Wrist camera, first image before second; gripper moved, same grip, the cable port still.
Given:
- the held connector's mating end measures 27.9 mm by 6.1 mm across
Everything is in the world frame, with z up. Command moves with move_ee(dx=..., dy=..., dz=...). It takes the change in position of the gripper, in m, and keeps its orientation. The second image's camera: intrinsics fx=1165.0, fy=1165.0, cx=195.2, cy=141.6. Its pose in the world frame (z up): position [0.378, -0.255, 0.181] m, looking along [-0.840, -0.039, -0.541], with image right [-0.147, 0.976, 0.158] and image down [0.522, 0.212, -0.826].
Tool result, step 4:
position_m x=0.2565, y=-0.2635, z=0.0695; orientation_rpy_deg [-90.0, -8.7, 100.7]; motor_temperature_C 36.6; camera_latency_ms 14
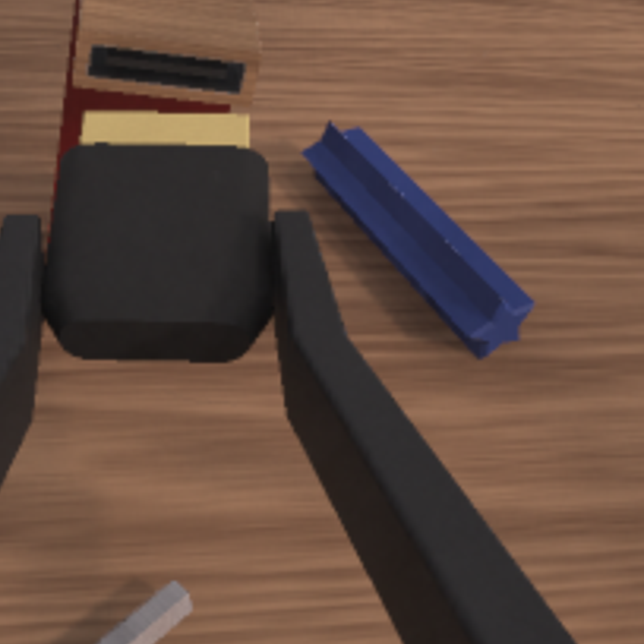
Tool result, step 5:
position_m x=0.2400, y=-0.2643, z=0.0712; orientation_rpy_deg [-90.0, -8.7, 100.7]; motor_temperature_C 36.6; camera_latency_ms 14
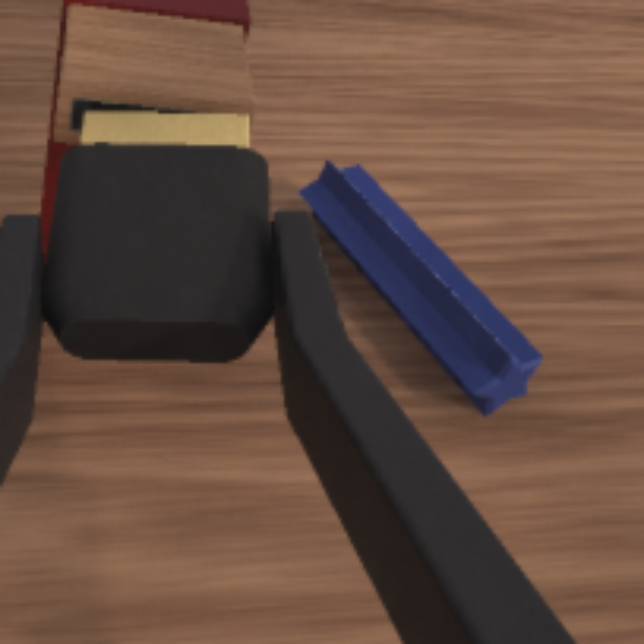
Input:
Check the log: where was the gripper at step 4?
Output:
x=0.2565, y=-0.2635, z=0.0695
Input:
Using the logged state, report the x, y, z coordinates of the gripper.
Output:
x=0.2400, y=-0.2643, z=0.0712
